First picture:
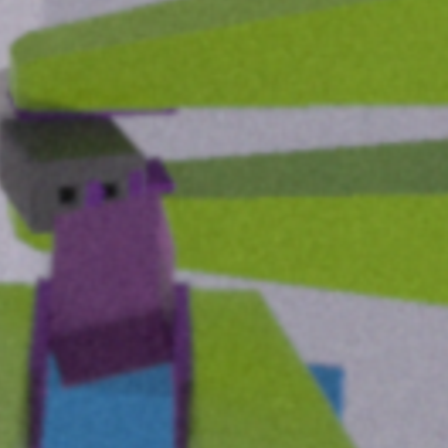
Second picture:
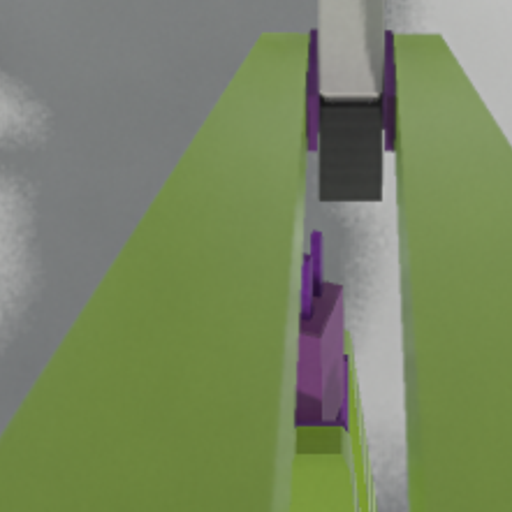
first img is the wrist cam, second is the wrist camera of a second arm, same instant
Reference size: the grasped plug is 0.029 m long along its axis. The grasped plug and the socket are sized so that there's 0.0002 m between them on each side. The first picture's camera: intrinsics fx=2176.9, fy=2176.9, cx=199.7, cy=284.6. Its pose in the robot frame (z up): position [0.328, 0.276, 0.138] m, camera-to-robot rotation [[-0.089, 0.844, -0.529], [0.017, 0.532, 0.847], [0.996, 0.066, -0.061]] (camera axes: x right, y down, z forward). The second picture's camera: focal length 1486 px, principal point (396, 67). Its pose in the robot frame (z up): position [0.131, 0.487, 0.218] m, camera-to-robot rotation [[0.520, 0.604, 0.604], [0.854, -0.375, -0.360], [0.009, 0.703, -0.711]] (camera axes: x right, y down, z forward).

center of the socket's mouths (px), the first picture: (88, 194)
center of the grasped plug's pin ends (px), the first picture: (116, 181)
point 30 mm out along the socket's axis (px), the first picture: (215, 354)
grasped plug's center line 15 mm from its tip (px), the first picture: (113, 261)
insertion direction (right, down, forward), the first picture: [-0.34, -0.41, 0.84]
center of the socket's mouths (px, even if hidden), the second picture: (350, 181)
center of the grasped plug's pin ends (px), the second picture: (311, 245)
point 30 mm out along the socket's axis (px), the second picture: (349, 432)
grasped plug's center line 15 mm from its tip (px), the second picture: (313, 341)
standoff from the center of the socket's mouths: 7 mm
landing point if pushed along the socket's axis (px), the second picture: (310, 181)
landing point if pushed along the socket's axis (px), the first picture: (88, 147)
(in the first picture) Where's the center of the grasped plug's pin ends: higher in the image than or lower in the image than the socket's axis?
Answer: higher
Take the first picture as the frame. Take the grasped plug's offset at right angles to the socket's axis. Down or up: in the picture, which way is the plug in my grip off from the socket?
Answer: up
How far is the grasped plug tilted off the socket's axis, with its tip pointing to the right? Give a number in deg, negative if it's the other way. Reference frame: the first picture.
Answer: 19
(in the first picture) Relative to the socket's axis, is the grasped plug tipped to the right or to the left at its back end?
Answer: left
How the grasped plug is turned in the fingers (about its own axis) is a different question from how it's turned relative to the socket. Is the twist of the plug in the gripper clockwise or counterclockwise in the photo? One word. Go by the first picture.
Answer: counterclockwise
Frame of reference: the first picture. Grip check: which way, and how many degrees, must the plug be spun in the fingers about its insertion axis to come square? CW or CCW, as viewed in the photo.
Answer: CW 17°
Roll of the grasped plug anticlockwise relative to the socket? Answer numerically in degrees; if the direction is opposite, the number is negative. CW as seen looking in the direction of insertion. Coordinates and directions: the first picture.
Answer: 17
